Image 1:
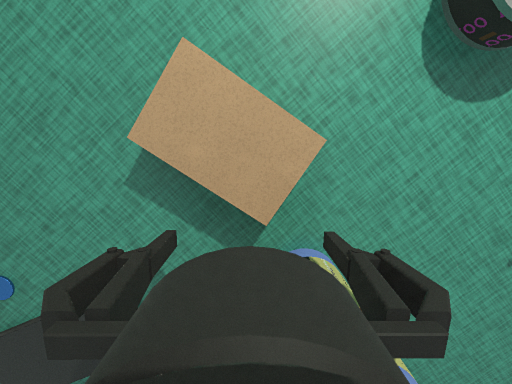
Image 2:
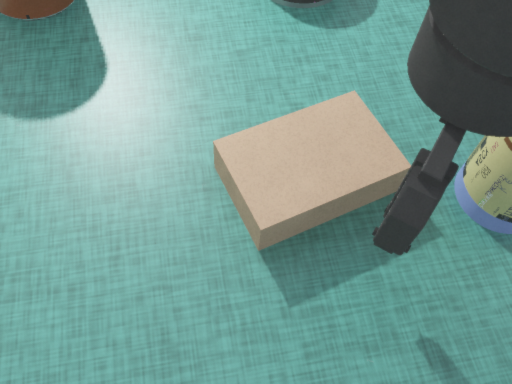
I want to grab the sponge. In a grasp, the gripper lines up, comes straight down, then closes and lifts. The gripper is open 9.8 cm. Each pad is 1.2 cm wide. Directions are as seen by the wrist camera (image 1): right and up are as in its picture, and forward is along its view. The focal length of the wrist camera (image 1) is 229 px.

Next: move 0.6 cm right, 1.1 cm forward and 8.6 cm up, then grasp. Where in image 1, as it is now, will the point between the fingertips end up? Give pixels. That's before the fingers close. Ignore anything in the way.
(258, 116)

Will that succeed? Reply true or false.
false

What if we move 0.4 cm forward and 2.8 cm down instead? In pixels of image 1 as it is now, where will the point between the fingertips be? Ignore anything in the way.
(250, 279)

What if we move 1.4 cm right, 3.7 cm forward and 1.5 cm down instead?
(268, 247)

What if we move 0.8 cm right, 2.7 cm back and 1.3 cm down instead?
(263, 272)

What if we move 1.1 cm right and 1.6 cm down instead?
(267, 263)

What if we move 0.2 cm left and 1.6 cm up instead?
(247, 215)

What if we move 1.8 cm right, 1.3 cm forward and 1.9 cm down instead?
(276, 262)

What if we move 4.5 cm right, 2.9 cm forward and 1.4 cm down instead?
(308, 248)
